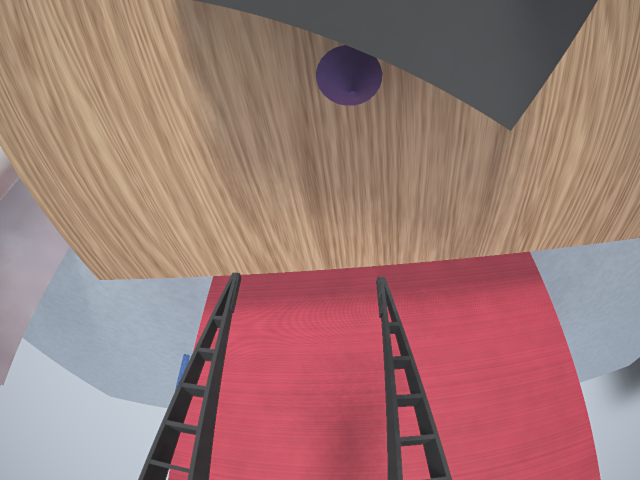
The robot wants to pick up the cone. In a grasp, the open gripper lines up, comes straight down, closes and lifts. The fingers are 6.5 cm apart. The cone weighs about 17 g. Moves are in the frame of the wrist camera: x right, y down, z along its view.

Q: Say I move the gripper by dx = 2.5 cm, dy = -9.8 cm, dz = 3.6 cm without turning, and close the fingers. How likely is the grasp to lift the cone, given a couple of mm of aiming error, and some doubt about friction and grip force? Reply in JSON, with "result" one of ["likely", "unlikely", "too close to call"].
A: {"result": "unlikely"}

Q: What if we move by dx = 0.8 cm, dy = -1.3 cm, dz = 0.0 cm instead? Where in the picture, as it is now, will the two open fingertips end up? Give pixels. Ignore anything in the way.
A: [257, 249] and [393, 252]

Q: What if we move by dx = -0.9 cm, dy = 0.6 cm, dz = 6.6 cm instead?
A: [252, 274] and [347, 277]

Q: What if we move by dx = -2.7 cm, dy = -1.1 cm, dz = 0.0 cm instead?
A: [189, 253] and [320, 257]

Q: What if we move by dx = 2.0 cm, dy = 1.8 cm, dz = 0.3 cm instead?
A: [282, 310] and [413, 312]
